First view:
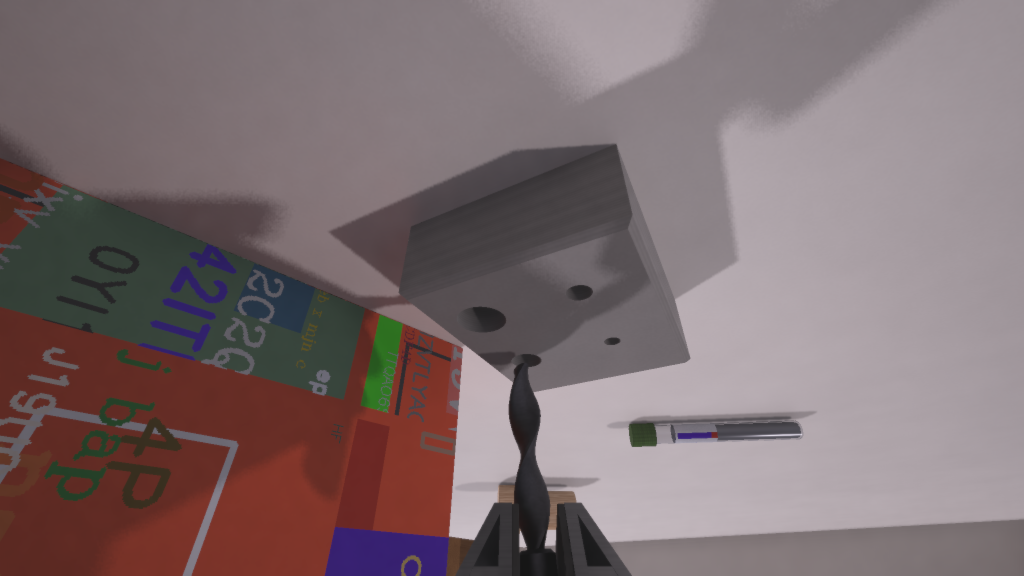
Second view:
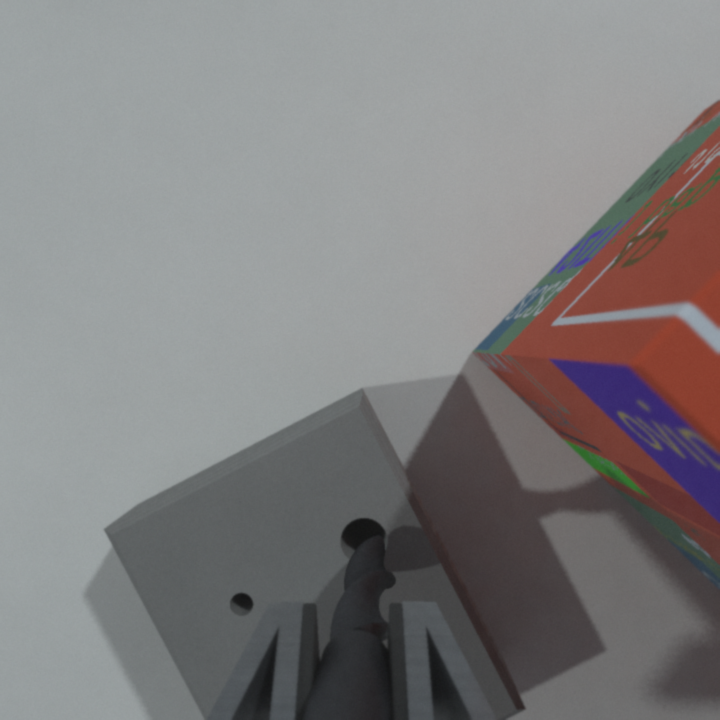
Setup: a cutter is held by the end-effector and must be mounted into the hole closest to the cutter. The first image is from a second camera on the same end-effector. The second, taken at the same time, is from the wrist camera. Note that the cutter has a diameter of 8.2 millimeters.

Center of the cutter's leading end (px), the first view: (520, 369)
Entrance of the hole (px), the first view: (526, 360)
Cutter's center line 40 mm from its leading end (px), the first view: (535, 538)
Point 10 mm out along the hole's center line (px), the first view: (527, 394)
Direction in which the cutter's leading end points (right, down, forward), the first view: [-0.07, -0.82, 0.57]
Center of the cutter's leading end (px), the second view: (373, 558)
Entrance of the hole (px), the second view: (363, 541)
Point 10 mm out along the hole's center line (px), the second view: (364, 557)
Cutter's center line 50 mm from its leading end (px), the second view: (351, 694)
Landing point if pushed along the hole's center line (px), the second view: (373, 552)
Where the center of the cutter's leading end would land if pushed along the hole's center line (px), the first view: (520, 357)
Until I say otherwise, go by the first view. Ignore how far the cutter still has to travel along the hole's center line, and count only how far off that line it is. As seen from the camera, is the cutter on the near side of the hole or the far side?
near
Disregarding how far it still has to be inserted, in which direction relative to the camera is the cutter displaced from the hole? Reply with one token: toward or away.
toward
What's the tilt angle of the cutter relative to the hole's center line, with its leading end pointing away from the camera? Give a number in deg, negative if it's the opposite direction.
-1
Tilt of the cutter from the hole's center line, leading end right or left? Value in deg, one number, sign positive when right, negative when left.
-4
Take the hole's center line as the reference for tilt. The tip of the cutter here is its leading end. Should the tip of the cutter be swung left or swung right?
It should be swung right.
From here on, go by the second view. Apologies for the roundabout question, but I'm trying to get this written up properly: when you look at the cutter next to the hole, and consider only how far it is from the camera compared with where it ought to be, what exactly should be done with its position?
Move it closer to the camera
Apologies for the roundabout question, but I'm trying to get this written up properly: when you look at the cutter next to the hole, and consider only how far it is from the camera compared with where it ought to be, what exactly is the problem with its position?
It's too far from the camera
